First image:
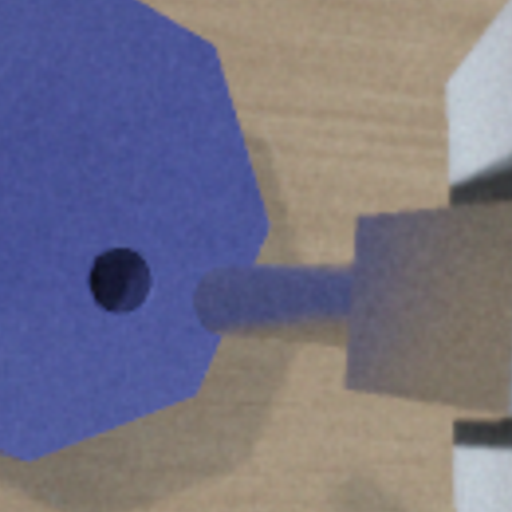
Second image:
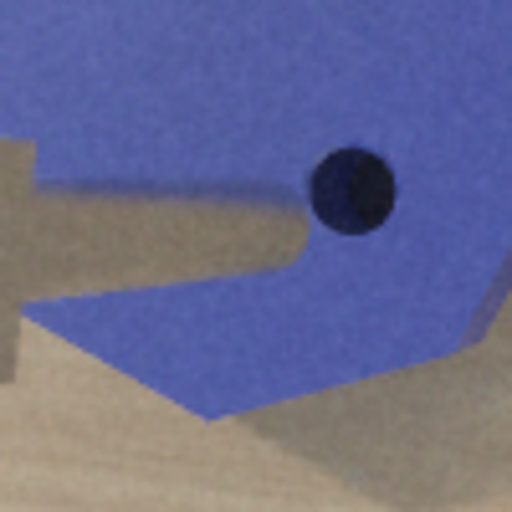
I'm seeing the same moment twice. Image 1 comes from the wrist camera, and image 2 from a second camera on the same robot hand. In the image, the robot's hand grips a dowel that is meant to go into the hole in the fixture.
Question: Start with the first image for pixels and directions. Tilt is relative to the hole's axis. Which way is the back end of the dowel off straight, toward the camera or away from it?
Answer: Toward the camera, by 7°.
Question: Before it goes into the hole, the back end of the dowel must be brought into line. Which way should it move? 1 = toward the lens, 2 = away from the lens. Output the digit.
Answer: 2
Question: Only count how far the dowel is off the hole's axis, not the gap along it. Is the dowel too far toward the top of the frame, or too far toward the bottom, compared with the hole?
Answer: Too far toward the bottom
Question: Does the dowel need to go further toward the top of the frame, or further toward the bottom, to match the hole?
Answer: Further toward the top
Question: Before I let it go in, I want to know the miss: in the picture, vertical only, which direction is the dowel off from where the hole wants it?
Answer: Down
